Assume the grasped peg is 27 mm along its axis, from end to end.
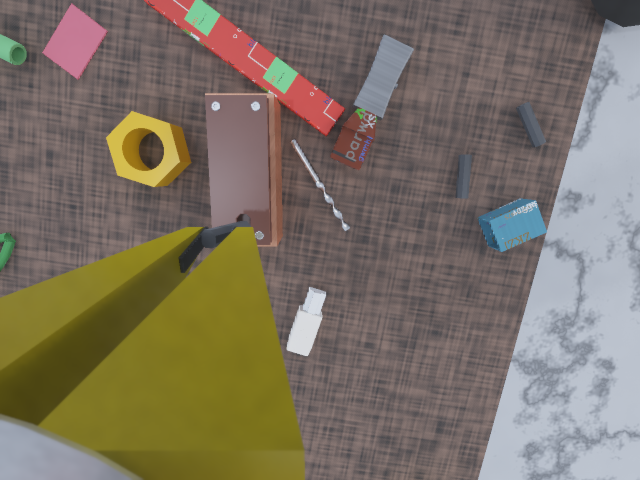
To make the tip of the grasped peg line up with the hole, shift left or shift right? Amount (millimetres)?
6.6 mm left
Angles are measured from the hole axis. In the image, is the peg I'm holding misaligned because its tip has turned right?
Yes
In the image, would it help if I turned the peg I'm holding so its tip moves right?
No
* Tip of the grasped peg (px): (244,228)
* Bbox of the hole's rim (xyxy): [236, 214, 250, 228]
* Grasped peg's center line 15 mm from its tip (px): (225,234)
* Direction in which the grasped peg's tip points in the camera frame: [0.34, -0.18, 0.93]
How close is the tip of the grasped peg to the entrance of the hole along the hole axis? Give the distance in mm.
Hard to tell from nearly end-on: about 16 to 37 mm. A look from the side would settle it.
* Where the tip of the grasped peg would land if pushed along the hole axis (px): (255,220)
